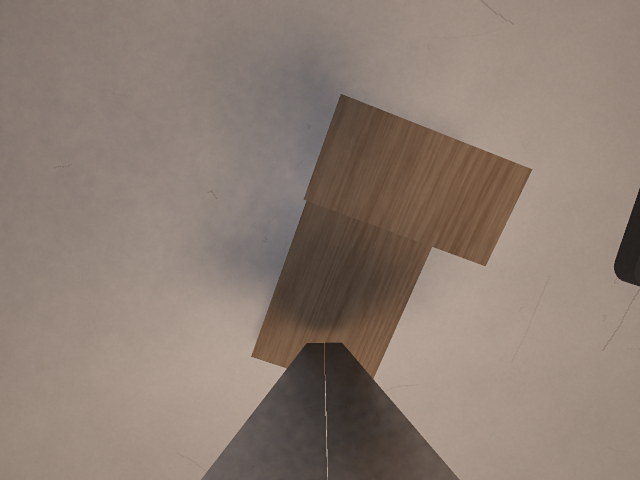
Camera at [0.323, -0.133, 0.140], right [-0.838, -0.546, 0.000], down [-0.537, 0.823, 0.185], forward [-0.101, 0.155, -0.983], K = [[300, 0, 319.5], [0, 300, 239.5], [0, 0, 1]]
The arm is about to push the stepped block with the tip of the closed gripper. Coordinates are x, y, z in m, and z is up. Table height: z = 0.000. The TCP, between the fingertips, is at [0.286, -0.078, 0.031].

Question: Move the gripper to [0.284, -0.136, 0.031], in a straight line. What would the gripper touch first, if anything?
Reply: The stepped block
